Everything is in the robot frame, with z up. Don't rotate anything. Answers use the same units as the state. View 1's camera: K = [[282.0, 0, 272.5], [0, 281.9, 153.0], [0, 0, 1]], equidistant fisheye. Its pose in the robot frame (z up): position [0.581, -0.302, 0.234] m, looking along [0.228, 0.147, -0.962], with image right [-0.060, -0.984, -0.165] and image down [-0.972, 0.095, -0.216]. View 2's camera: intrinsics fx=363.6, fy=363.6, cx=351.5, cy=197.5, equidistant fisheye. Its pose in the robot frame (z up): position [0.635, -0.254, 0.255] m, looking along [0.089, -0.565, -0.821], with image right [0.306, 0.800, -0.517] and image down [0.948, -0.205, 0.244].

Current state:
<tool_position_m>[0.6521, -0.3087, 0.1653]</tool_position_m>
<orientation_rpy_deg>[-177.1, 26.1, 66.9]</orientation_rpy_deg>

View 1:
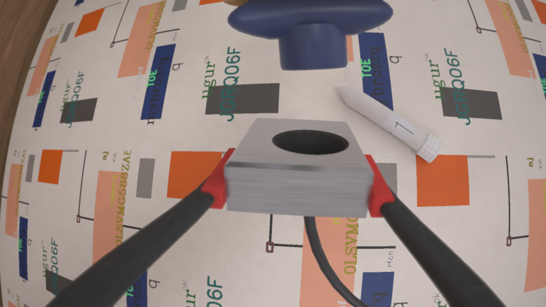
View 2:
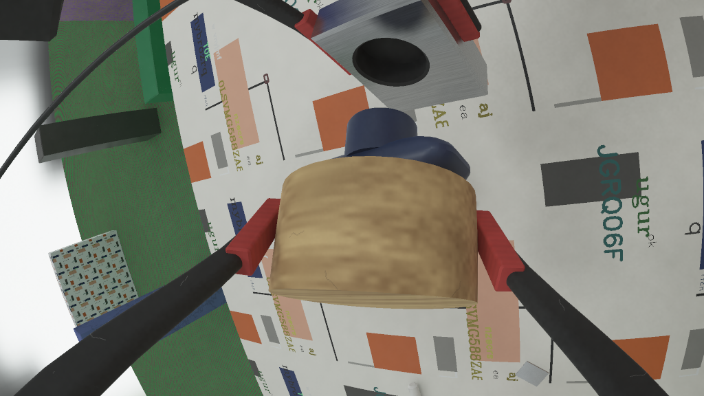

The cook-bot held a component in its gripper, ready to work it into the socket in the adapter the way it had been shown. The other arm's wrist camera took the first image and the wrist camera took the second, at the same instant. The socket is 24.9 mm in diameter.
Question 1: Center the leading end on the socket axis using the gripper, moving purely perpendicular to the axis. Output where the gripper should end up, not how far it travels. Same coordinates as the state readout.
[0.6521, -0.3086, 0.1654]
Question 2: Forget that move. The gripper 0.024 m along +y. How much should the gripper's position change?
[0.0000, 0.0240, 0.0000]
